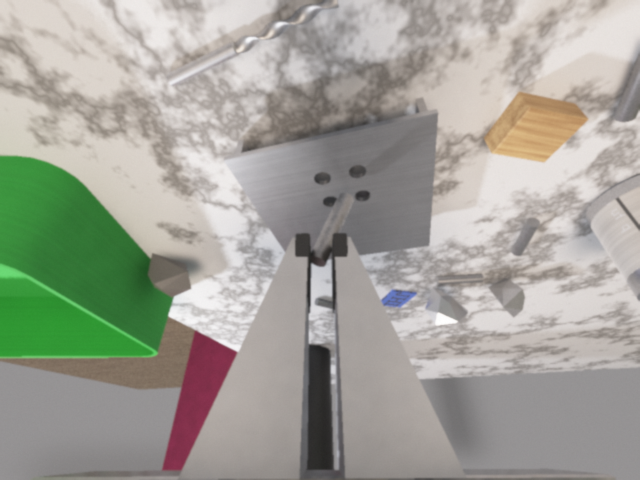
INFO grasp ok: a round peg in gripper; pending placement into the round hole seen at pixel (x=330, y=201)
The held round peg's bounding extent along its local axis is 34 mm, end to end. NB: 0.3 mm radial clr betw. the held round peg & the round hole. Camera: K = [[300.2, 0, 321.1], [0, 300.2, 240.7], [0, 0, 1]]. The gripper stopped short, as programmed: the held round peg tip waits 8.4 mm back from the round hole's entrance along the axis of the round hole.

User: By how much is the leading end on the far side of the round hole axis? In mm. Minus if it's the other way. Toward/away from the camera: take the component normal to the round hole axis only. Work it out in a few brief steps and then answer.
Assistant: Leading end at (346, 198), round hole at (330, 201)
Gap along the axis ≈ 8.4 mm
Pushed straight in, it lands at (345, 184)
Its miss has a component of 16.1 px to the near side
Scale that way ≈ 1.49 px/mm
Offset = 16.1 / 1.49 = 10.8 mm
Final answer: -10.8
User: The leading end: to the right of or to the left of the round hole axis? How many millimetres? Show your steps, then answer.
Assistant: Leading end at (346, 198), round hole at (330, 201)
Gap along the axis ≈ 8.4 mm
Pushed straight in, it lands at (345, 184)
Its miss has a component of 15.3 px right
Scale that way ≈ 2.14 px/mm
Offset = 15.3 / 2.14 = 7.1 mm
Final answer: 7.1 mm right
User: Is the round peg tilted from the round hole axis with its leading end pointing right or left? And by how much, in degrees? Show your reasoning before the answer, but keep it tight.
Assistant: Leading end at (346, 198)
30 mm back along its center line: (321, 252)
If it were straight, that would be at (350, 257)
The difference has a component of 28.6 px left
At about 2.62 px/mm, that's 28.6 / 2.62 = 10.9 mm
Its back end leans asin(10.9 / 30) = 21° that way, so its leading end points right
Final answer: 21° right
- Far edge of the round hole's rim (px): (330, 206)
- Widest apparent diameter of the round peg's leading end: 16 px
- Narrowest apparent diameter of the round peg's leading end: 11 px
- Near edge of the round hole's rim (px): (330, 196)
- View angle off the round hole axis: 48°
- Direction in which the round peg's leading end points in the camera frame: [0.36, -0.77, 0.53]
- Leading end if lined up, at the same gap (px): (330, 215)
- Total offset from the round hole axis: 12.9 mm
